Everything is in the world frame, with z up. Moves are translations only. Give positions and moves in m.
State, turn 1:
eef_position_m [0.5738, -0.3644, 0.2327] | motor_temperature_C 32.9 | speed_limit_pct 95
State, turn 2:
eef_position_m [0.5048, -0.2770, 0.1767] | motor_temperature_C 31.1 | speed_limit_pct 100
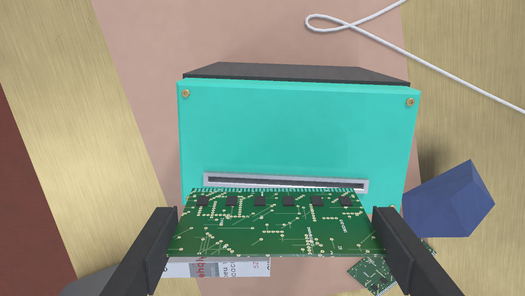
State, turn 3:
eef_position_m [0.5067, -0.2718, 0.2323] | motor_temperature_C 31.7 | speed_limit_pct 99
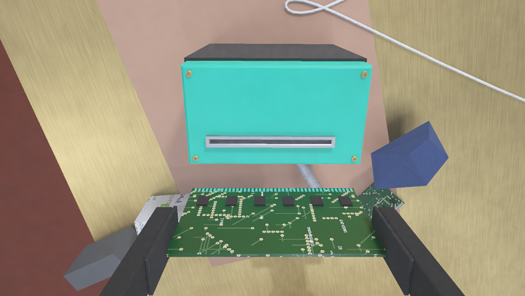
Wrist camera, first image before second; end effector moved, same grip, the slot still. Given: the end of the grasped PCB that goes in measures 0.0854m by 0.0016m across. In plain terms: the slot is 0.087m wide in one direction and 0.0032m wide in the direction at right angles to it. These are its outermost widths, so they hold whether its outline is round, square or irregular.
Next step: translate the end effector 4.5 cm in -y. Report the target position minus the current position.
[0.0000, -0.0450, 0.0000]

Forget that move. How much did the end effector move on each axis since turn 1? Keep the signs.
[-0.0671, 0.0926, -0.0004]
